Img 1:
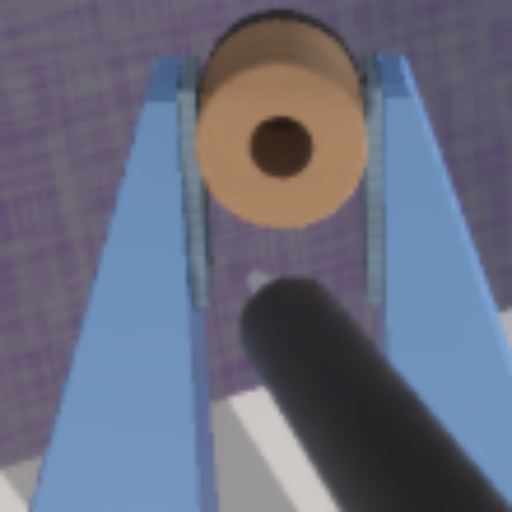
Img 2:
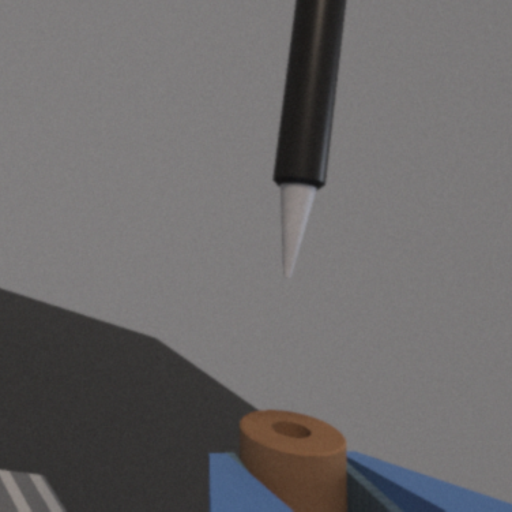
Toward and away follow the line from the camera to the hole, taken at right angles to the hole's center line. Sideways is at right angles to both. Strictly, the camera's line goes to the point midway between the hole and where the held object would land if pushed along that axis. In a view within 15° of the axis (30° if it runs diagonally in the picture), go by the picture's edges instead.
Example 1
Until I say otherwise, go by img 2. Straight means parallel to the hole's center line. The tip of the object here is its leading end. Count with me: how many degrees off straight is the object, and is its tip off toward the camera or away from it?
12 degrees, toward the camera.
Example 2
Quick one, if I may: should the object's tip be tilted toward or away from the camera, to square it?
Away
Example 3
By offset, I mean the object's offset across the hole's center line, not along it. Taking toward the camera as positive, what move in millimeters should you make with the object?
-4 mm
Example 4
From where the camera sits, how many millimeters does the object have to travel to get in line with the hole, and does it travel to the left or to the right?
1 mm, to the right
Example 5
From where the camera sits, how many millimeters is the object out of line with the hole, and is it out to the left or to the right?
1 mm, to the left
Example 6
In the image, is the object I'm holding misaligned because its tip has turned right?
No
